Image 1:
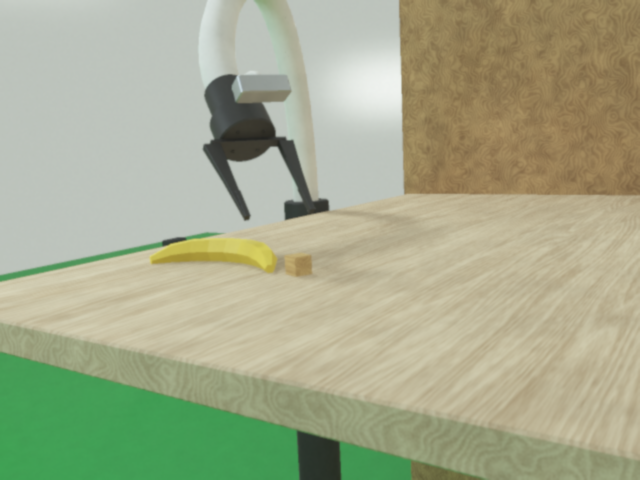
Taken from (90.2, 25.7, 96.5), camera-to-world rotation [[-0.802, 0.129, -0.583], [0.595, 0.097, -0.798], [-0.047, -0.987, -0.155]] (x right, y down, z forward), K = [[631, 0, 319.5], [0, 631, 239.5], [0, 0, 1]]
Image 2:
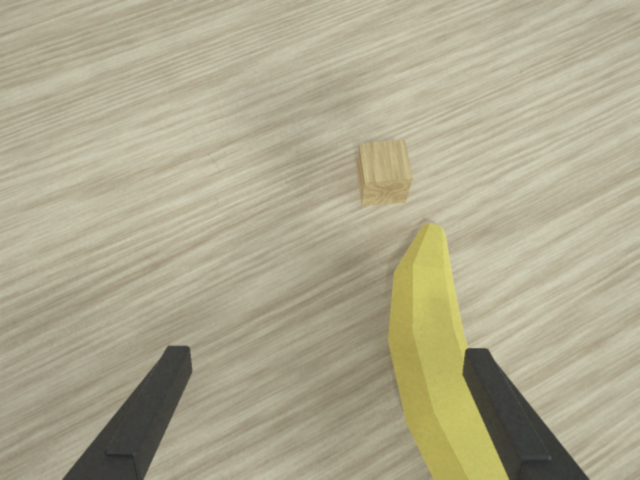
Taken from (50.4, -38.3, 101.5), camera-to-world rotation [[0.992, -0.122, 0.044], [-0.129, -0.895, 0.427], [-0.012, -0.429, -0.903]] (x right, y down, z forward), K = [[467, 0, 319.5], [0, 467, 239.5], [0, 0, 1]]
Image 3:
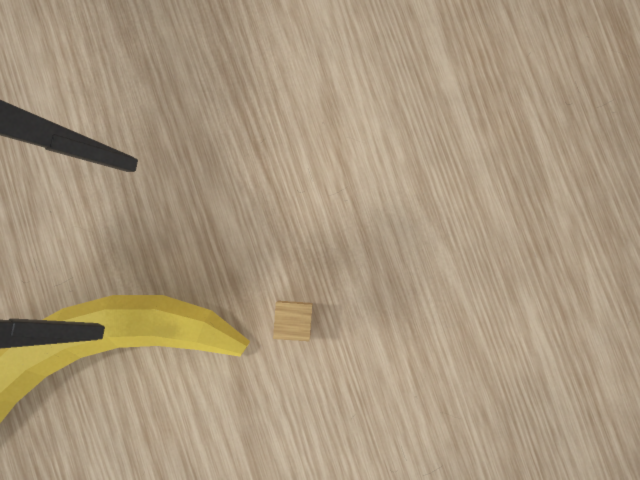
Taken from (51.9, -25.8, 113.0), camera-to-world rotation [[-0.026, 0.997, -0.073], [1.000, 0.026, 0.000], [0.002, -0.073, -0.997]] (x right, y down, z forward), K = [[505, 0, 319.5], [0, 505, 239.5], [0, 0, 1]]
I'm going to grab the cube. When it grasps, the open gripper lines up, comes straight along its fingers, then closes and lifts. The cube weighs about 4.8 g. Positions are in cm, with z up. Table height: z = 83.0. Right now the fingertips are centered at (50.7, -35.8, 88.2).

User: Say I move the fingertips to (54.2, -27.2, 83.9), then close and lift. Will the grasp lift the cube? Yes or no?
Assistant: Yes

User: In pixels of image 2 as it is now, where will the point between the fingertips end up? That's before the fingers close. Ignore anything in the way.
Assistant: (377, 176)

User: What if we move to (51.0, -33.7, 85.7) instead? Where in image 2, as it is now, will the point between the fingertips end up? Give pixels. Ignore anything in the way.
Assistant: (325, 313)

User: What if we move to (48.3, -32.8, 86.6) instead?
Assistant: (241, 289)

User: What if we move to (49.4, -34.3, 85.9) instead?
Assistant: (282, 336)

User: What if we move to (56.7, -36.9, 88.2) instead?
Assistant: (546, 372)
